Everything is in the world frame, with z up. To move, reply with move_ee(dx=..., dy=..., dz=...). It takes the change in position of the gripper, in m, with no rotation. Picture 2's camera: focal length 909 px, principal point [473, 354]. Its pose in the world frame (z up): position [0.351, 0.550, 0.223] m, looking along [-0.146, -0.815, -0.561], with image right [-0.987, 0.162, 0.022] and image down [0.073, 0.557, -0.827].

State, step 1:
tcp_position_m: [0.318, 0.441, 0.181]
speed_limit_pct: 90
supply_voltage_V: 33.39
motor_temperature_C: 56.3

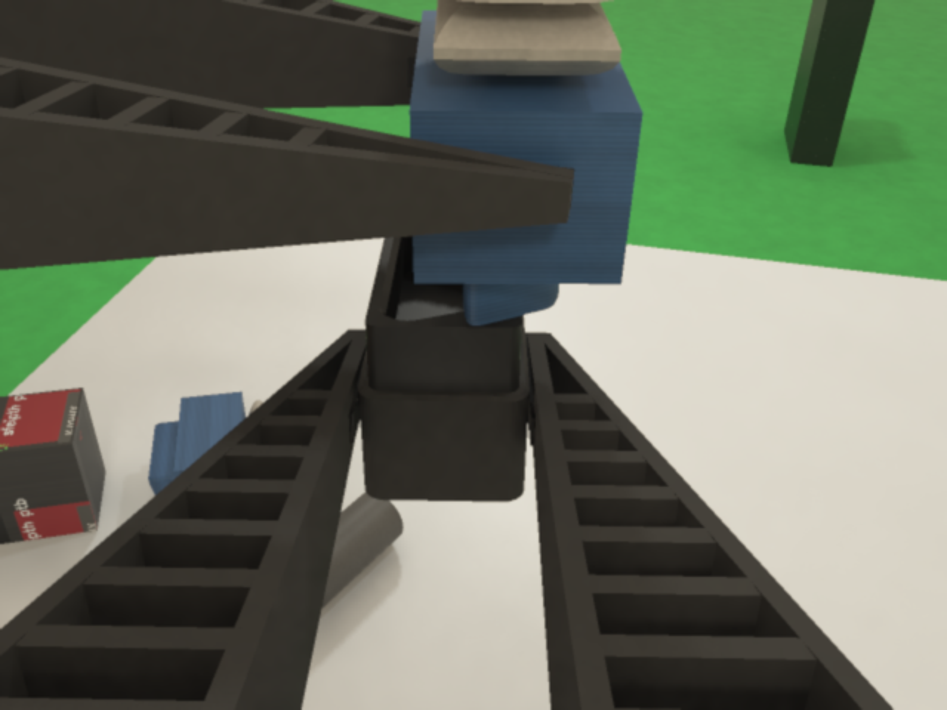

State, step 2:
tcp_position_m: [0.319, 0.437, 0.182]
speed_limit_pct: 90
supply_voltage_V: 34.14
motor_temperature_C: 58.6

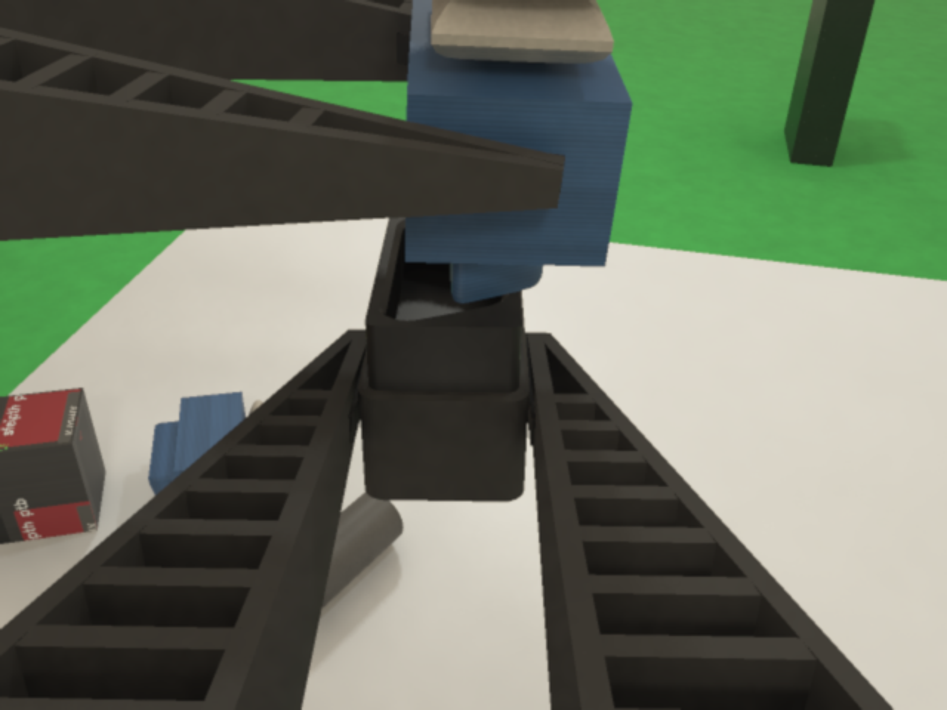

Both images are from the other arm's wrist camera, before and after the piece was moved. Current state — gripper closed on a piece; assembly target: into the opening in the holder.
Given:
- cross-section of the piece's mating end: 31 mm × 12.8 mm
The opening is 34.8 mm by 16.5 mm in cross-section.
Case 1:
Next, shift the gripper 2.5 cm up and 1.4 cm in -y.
move_ee(dx=0.000, dy=-0.014, dz=0.025)
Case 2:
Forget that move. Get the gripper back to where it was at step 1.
move_ee(dx=-0.001, dy=0.004, dz=-0.001)
